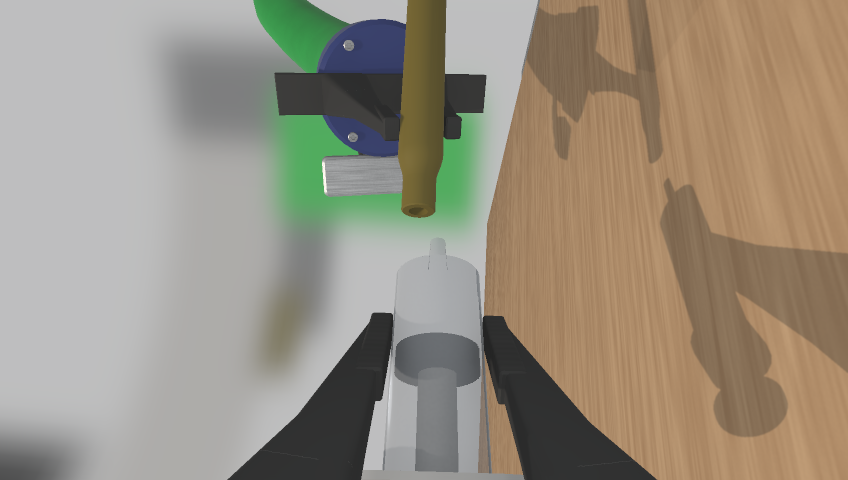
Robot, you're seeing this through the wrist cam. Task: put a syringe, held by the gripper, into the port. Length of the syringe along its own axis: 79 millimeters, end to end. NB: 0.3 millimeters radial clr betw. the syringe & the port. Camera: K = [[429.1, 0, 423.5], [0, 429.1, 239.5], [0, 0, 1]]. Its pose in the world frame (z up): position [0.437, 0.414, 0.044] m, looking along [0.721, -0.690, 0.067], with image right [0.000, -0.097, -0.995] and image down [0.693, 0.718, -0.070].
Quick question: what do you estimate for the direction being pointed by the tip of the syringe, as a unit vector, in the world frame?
[-0.12, -0.99, 0.07]
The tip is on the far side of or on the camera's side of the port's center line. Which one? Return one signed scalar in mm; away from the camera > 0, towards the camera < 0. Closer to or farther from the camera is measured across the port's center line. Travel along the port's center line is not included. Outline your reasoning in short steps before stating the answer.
Tip at (437, 242), port at (418, 211)
Gap along the axis ≈ 11.0 mm
Pushed straight in, it lands at (438, 208)
Its miss has a component of 4.1 px towards the camera
Scale that way ≈ 1.35 px/mm
Offset = 4.1 / 1.35 = 3.0 mm
Final answer: -3.0
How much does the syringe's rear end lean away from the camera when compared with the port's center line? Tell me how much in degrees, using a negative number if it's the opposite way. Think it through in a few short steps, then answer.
If it were straight, the syringe would be seen about 70° from end-on
It's seen about 53° from end-on
Its rear end leans 70 - 53 = 17° towards the camera, so its tip points away from the camera
Final answer: -17
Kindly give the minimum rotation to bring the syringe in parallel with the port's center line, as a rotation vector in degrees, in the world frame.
[1, -1, -17]
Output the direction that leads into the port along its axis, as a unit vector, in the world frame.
[-0.40, -0.92, 0.06]
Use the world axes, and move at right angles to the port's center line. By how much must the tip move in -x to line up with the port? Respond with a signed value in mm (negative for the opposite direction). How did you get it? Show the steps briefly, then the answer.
Move right ≈ -6.2 mm, along [0.02, -0.07, -1.00]
Move away from the camera ≈ 3.0 mm, along [0.92, -0.40, 0.04]
x: -6.2 × 0.02 + 3.0 × 0.92 = 2.6 mm
Final answer: -2.6
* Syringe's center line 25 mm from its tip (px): (437, 319)
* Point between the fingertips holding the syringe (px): (437, 327)
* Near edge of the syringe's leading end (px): (438, 237)
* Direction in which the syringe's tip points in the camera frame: [0.02, -0.80, 0.60]
